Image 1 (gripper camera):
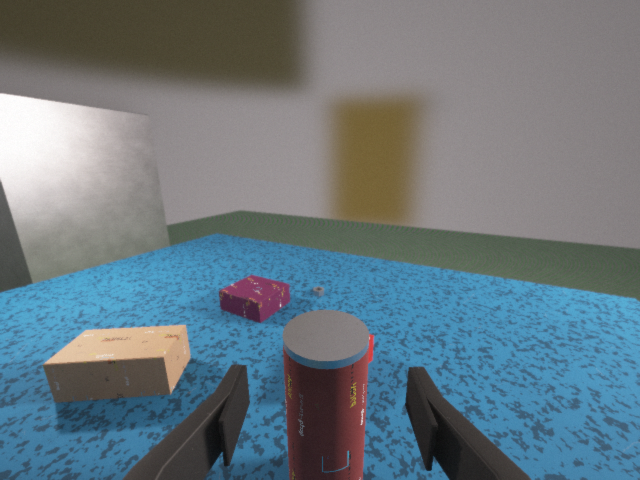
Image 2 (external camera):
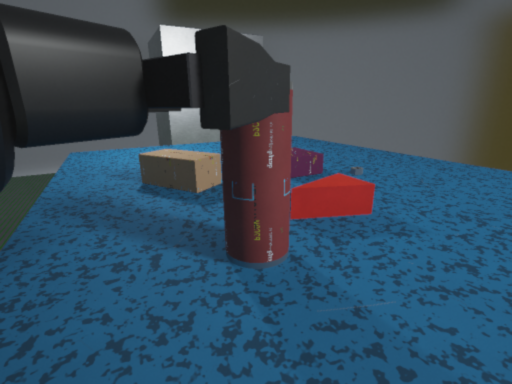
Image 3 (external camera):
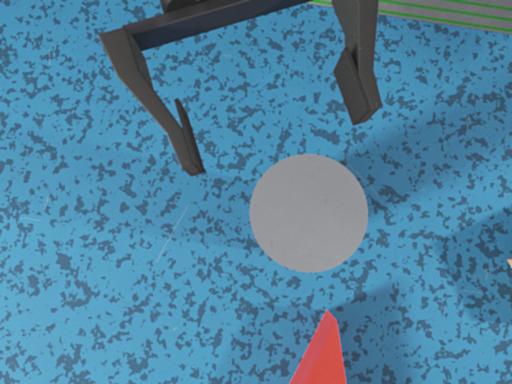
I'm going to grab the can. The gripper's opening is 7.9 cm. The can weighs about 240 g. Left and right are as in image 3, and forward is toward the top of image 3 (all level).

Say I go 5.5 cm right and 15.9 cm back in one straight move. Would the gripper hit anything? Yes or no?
Yes
